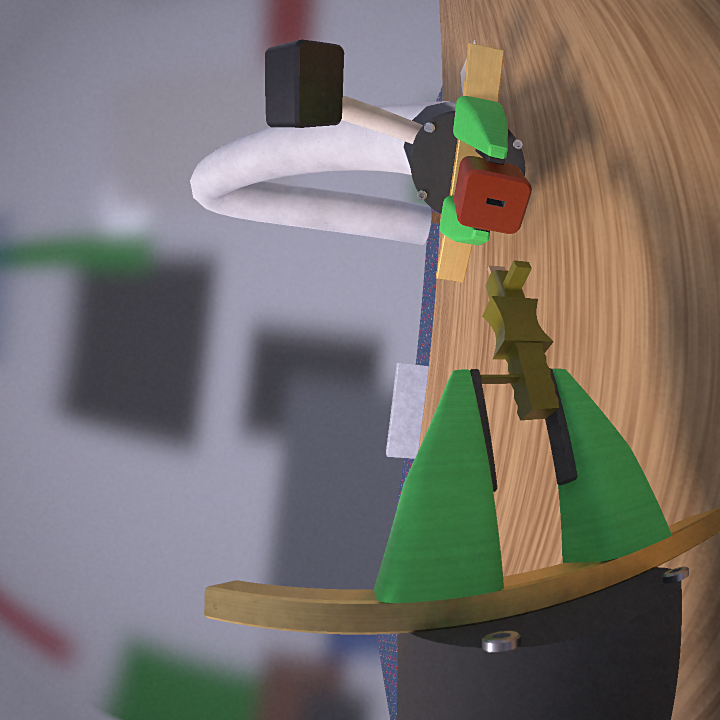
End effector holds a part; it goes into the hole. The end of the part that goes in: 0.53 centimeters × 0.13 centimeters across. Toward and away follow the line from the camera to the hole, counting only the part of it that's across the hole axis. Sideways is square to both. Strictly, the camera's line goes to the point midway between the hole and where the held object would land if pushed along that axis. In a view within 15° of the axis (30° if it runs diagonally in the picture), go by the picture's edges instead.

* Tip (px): [496, 267]

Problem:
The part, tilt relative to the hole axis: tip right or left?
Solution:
Left

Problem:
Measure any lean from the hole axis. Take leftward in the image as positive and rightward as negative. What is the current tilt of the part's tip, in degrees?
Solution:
4°
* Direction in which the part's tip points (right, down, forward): [0.00, -0.85, 0.52]

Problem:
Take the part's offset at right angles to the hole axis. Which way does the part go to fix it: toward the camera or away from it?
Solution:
Toward the camera, 8.8 mm.
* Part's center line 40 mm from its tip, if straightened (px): [518, 381]
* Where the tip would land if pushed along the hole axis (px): [485, 229]
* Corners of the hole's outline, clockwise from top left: [487, 198], [505, 201], [503, 207], [486, 203]
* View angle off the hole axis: 27°

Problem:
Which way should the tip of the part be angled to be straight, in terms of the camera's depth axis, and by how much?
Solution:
Away from the camera, 10°
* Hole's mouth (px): [495, 202]

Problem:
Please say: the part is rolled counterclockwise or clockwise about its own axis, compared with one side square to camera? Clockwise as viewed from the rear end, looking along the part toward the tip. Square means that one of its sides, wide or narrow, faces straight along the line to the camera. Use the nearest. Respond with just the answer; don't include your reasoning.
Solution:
Clockwise
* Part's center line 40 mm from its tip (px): [534, 393]
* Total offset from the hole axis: 0.0108 m
